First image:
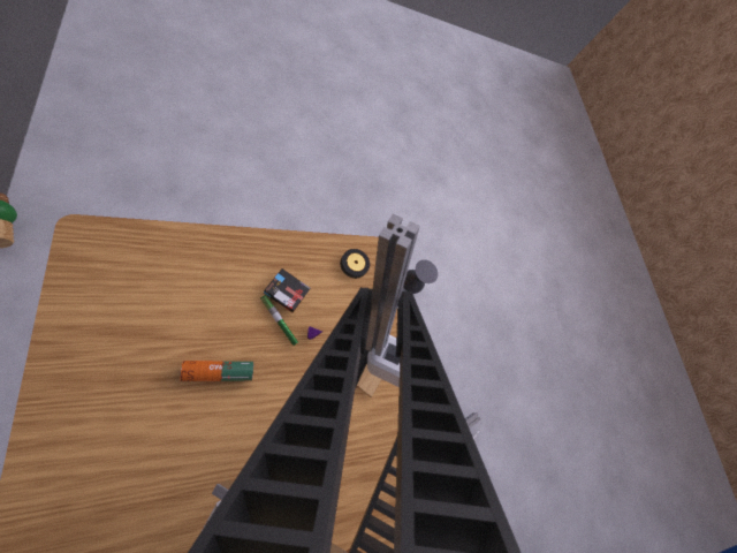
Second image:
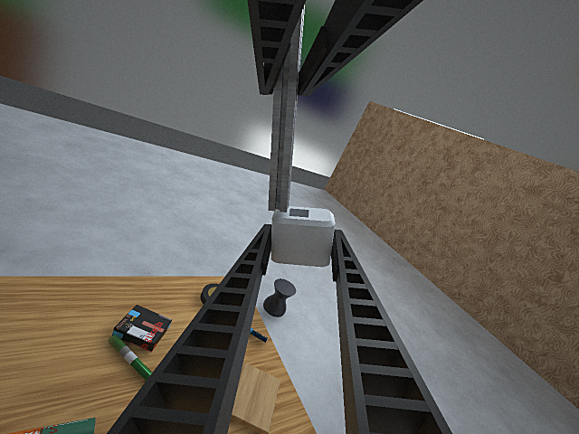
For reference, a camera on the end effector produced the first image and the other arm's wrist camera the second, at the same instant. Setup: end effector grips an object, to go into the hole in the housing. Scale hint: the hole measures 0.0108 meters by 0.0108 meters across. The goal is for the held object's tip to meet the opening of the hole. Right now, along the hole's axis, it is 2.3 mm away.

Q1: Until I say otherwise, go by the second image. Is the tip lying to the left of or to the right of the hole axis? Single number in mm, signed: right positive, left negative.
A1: -11.3
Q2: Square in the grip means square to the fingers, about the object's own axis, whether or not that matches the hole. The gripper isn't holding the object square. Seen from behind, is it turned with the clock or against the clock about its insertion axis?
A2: It's turned with the clock.
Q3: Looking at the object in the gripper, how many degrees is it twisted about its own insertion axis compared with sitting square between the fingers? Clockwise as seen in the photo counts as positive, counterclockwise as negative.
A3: 22.3°
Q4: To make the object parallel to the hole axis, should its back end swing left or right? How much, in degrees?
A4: left, 1.5°
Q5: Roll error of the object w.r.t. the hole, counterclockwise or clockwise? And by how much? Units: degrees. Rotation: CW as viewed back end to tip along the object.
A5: clockwise, 2.5°
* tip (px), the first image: [376, 346]
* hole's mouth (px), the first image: [393, 353]
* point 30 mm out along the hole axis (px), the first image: [397, 337]
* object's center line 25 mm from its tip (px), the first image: [379, 332]
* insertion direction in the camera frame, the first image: [-0.02, 0.49, 0.87]
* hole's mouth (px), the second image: [299, 212]
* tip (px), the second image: [278, 208]
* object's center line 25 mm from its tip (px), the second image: [281, 162]
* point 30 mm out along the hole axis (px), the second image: [302, 158]
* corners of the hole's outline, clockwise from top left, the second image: [290, 208], [308, 209], [308, 217], [288, 215]
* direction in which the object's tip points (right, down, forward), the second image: [-0.08, 0.91, 0.41]
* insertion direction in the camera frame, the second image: [-0.05, 0.91, 0.41]
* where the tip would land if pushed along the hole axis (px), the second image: [278, 211]
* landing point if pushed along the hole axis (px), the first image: [376, 347]
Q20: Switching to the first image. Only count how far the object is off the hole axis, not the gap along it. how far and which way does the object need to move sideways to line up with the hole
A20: 11.2 mm right
